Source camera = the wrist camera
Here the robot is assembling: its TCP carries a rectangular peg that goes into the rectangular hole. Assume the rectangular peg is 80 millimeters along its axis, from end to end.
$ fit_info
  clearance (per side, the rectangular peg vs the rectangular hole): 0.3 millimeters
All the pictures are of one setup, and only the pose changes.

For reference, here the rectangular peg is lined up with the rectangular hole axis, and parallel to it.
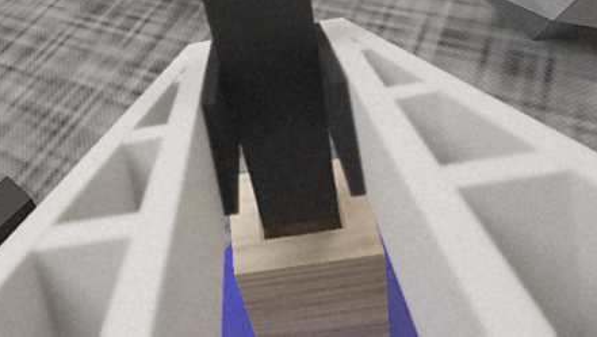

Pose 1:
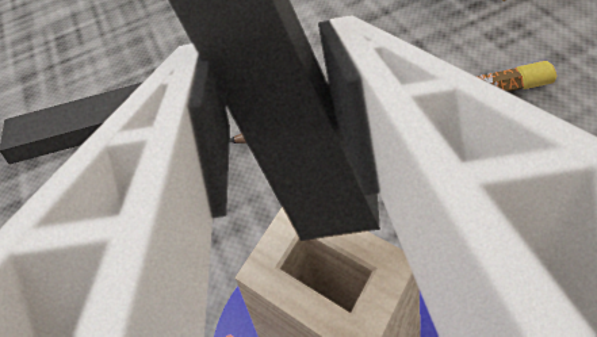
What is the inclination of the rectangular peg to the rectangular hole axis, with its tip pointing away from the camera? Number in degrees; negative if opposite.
-12

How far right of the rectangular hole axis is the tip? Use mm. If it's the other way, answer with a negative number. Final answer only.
5
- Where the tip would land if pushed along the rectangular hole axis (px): [344, 246]

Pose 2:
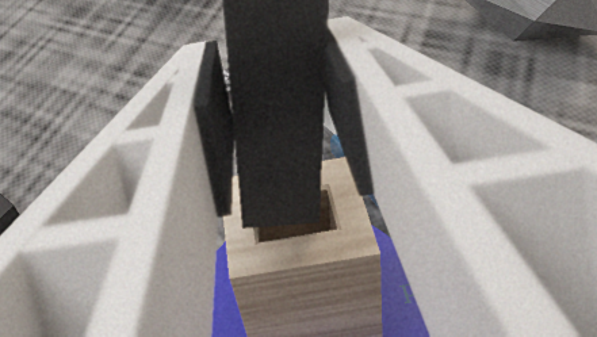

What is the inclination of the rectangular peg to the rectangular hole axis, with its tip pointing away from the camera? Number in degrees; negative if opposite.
0

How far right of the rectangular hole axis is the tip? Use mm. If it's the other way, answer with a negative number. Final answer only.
-3
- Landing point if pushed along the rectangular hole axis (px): [278, 212]

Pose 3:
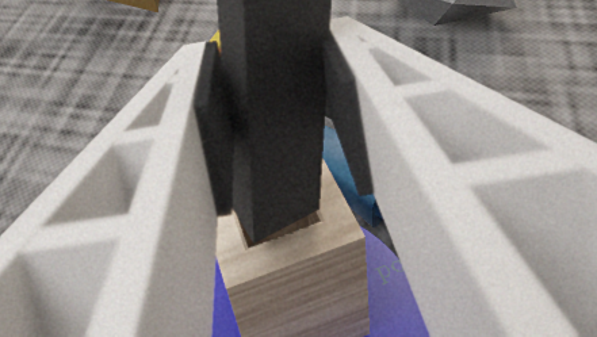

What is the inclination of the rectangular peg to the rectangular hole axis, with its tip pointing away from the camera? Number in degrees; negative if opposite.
-1

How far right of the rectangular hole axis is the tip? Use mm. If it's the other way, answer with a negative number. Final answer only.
0
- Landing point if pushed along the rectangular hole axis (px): [277, 220]
